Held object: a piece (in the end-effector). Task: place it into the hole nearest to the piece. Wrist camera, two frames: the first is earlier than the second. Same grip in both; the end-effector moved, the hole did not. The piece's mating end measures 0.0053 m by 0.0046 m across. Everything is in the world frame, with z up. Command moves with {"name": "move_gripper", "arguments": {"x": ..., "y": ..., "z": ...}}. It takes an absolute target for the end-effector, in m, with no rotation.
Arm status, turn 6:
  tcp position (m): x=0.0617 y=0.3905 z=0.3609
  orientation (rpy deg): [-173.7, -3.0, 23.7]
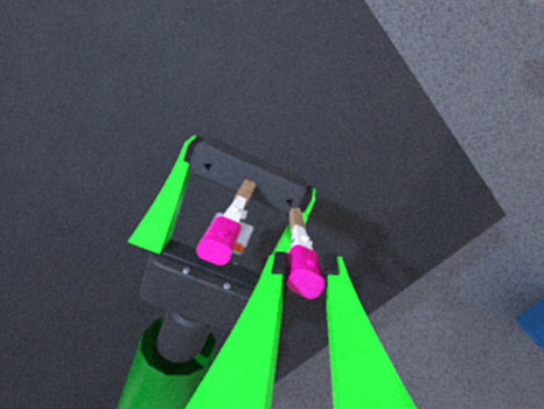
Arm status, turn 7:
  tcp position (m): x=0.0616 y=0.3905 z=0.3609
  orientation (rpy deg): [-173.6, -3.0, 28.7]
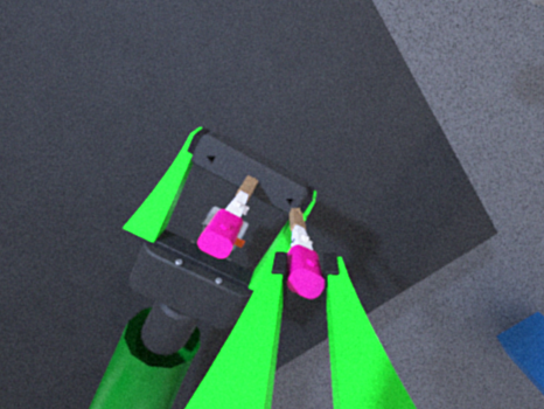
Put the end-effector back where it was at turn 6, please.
{"name": "move_gripper", "arguments": {"x": 0.0617, "y": 0.3905, "z": 0.3609}}

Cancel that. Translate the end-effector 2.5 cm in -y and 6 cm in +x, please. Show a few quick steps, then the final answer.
Now at x=0.0616 y=0.3905 z=0.3609
Move by x=0.0600 y=-0.0250 z=0.0000
x: 0.0616 + 0.0600 = 0.1216
y: 0.3905 - 0.0250 = 0.3655
z: 0.3609 + 0.0000 = 0.3609
Answer: {"name": "move_gripper", "arguments": {"x": 0.1216, "y": 0.3655, "z": 0.3609}}

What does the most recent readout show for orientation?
[-173.6, -3.0, 28.7]
